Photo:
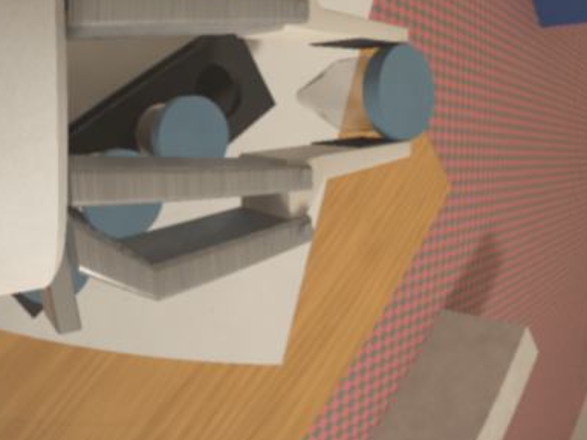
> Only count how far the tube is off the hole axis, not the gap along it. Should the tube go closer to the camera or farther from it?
Closer
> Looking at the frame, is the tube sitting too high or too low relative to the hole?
Too low
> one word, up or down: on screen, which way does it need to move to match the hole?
up
